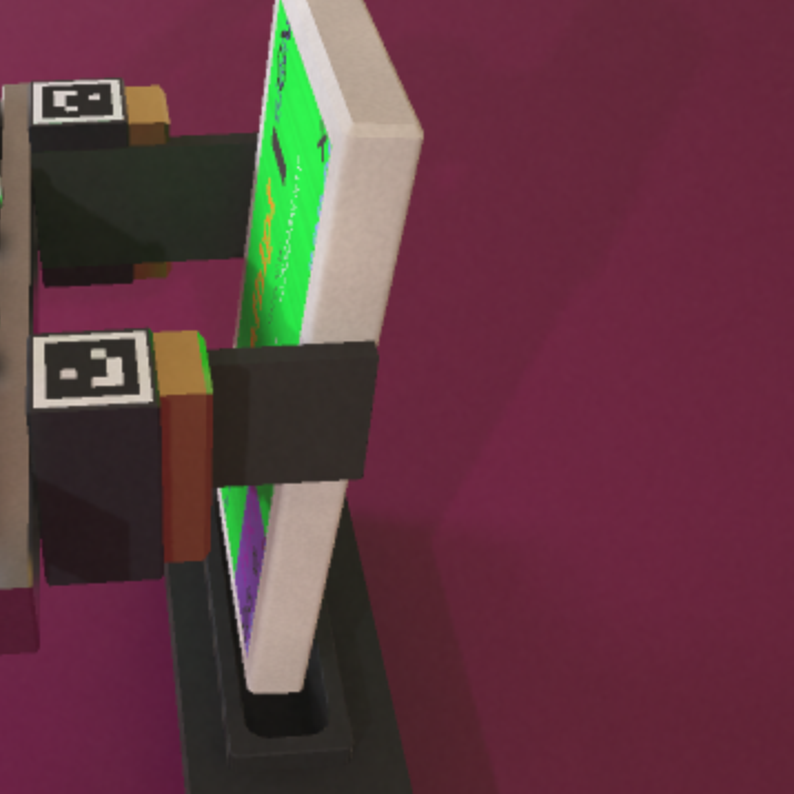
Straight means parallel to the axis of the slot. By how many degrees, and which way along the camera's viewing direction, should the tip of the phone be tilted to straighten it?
6° away from the camera
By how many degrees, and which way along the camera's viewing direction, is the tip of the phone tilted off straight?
6° toward the camera
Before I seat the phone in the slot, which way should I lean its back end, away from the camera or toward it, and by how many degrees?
Toward the camera, by 6 degrees.
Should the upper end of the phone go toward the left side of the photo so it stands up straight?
Yes
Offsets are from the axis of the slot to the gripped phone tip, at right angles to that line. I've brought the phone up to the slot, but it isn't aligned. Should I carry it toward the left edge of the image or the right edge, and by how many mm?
The right edge, 2.8 mm
